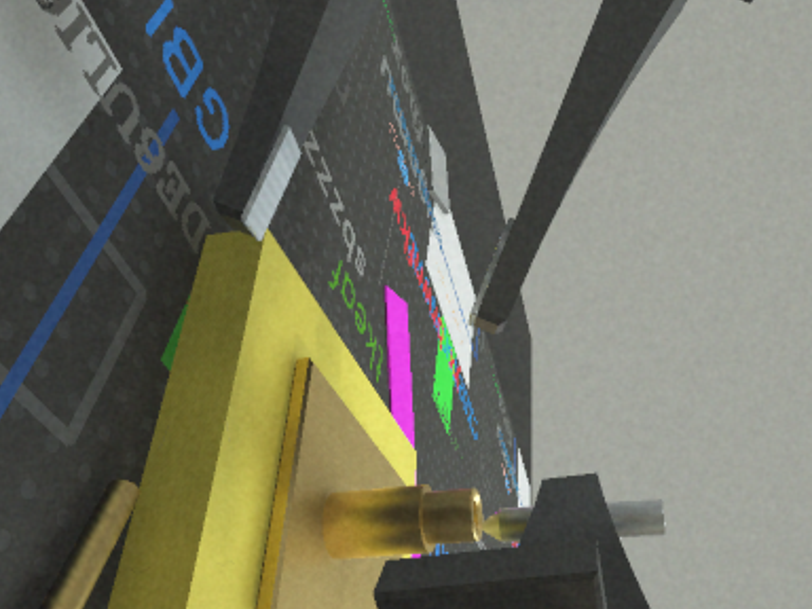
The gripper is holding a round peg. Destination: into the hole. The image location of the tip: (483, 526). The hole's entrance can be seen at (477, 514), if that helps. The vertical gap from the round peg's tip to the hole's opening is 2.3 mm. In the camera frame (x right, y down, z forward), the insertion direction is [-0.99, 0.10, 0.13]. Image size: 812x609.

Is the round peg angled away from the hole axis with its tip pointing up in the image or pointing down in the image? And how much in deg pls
up, 1°

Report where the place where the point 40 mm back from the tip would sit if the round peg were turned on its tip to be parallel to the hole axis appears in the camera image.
(640, 514)

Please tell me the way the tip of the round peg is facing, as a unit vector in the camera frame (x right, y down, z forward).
[-0.98, 0.09, 0.19]

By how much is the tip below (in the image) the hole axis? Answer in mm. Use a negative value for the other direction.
3.2

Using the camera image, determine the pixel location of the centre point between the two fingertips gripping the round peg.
(576, 515)

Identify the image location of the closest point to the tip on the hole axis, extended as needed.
(486, 513)

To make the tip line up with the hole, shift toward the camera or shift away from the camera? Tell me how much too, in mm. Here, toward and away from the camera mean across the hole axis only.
Can't tell exactly from this view: somewhere between 2.0 mm toward and 10.0 mm away. A closer look or another angle would help.

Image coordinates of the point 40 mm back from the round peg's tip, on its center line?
(640, 518)
